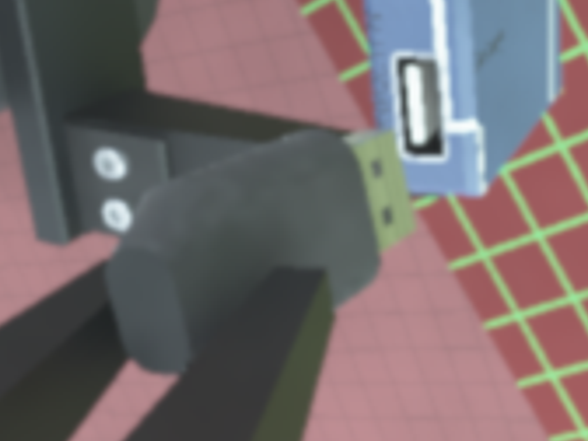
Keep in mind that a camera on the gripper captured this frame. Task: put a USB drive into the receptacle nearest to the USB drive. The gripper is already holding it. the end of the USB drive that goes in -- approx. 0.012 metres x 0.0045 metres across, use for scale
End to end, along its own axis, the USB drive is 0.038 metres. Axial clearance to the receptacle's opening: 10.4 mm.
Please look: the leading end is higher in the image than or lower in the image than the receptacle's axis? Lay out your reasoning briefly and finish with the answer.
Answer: Leading end at [388, 180], receptacle at [420, 107]
Gap along the axis ≈ 10.4 mm
Pushed straight in, it lands at [422, 146]
Its miss has a component of 39.2 px toward the bottom of the picture
Scale that way ≈ 7.79 px/mm
Offset = 39.2 / 7.79 = 5.0 mm
Final answer: Lower
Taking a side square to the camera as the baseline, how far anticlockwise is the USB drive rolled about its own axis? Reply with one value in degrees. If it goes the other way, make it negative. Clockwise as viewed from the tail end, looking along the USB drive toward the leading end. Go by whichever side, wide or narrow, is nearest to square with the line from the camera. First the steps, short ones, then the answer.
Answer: Across its leading end, its midline runs from [377, 128] to [400, 231]
Square to the camera, that would run from [361, 133] to [415, 226]
So it's rolled about 20° clockwise
Final answer: -20
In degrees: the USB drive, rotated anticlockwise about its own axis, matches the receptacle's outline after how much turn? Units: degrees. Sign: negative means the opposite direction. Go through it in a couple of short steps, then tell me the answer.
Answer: Across its leading end, its midline runs from [377, 128] to [400, 231]
Matched to the receptacle, that would run from [387, 128] to [390, 231]
So it's rolled about 11° anticlockwise
Final answer: -11
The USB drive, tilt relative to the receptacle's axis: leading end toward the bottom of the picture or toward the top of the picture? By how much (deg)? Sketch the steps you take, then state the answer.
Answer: Leading end at [388, 180]
30 mm back along its center line: [215, 274]
If it were straight, that would be at [248, 319]
The difference has a component of 41.5 px toward the top of the picture
At about 10.61 px/mm, that's 41.5 / 10.61 = 3.9 mm
Its tail end leans asin(3.9 / 30) = 7° that way, so its leading end points toward the bottom of the picture
Final answer: 7° down
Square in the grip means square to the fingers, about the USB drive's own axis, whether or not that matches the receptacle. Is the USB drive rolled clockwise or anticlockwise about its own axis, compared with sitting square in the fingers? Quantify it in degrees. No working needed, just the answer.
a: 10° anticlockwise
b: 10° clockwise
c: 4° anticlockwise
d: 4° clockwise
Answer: a
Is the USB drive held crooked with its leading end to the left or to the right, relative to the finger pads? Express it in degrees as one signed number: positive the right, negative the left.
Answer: 9
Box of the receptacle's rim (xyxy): [394, 55, 445, 158]
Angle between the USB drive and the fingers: 16°
